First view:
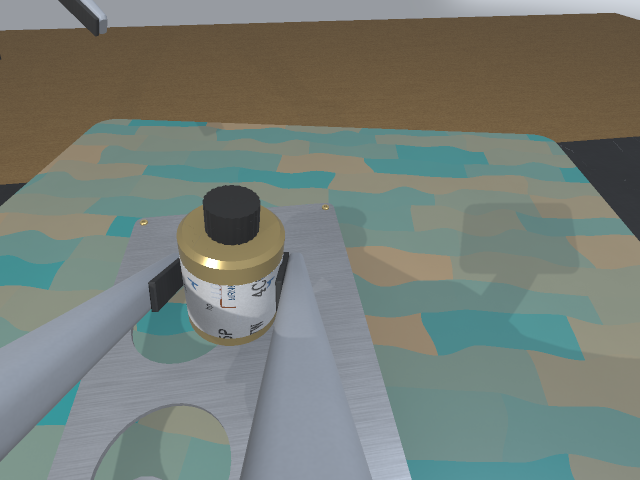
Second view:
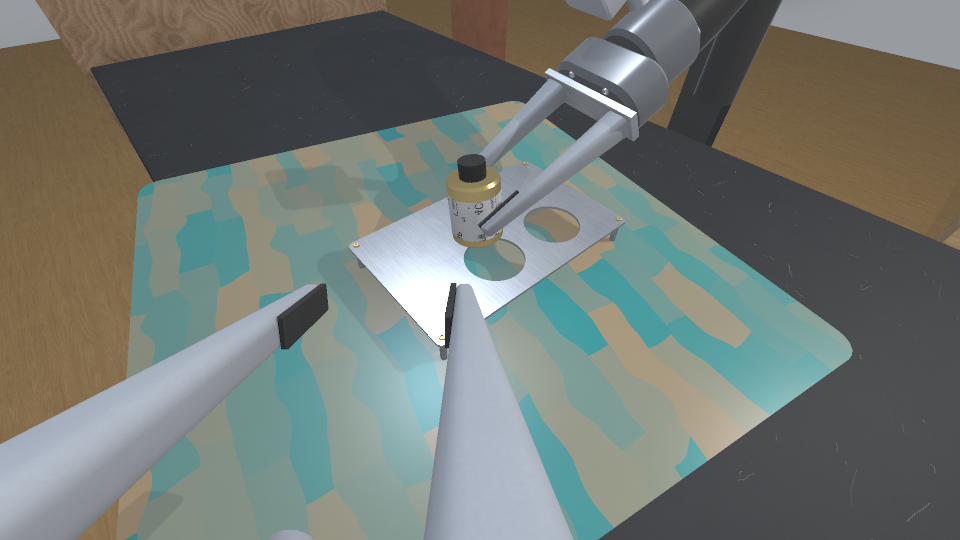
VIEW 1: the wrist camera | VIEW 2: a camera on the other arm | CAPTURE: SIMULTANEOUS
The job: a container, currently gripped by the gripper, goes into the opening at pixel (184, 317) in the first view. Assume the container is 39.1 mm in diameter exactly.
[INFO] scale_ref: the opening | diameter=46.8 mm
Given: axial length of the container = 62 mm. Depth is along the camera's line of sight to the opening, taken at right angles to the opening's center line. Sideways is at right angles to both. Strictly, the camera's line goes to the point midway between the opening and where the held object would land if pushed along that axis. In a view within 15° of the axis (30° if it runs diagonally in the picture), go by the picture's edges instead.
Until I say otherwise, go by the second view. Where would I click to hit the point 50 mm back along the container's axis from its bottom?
[472, 176]
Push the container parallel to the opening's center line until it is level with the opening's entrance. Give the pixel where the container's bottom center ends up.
[477, 240]
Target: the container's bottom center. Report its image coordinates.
[477, 234]
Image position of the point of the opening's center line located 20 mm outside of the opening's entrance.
[495, 238]
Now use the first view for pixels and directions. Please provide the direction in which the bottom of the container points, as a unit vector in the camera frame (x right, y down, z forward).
[-0.15, 0.74, 0.66]
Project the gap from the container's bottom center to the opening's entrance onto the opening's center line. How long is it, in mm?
6 mm
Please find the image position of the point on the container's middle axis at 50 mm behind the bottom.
[232, 227]
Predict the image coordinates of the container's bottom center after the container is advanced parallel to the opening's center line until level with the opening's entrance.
[235, 317]
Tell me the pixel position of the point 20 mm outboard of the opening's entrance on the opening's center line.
[173, 290]
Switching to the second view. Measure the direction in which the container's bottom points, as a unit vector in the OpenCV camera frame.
[0.07, 0.76, 0.64]
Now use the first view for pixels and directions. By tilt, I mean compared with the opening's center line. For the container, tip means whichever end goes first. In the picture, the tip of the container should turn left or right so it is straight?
right
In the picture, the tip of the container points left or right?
left
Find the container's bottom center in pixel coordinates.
[233, 310]
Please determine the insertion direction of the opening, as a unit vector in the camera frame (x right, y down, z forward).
[-0.01, 0.73, 0.68]
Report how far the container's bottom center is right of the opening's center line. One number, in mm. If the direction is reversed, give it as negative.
21
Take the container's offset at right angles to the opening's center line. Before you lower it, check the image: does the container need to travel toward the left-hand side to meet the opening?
Yes
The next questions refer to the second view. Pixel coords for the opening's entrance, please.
[494, 258]
